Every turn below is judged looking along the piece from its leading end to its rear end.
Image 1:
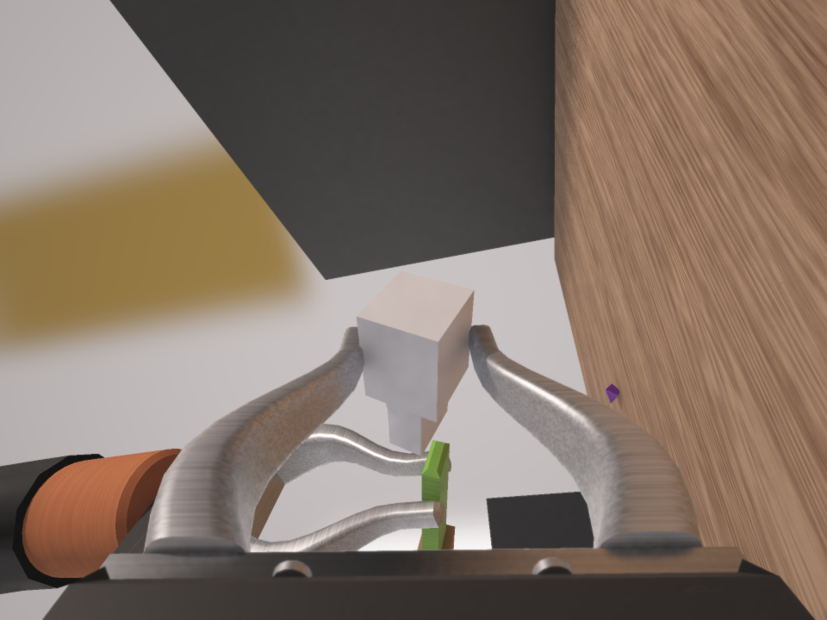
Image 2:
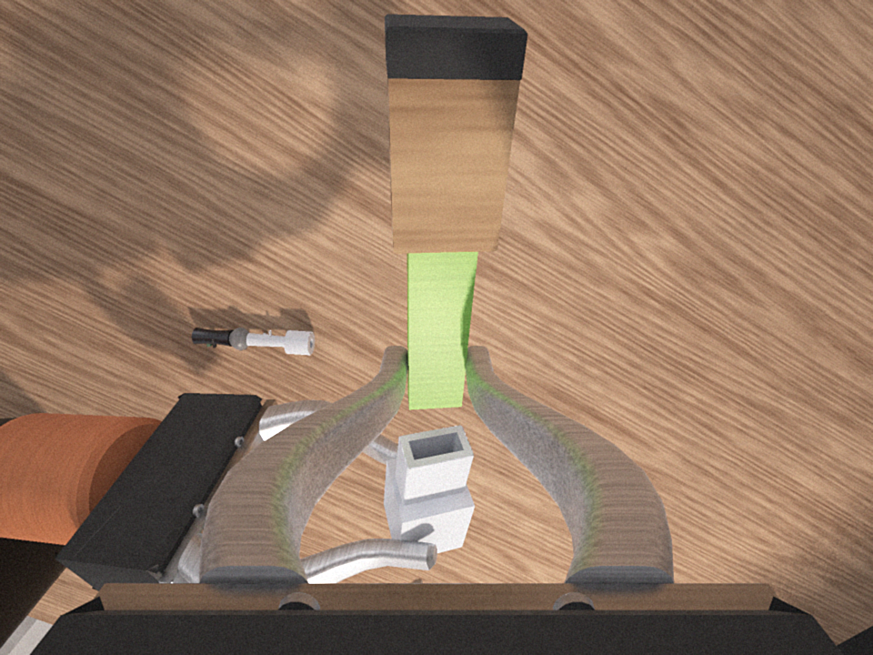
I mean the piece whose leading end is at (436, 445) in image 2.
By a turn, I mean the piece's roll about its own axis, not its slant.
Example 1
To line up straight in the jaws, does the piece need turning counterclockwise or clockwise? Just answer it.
Clockwise

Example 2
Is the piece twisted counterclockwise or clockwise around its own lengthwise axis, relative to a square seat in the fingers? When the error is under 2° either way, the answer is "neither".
Counterclockwise
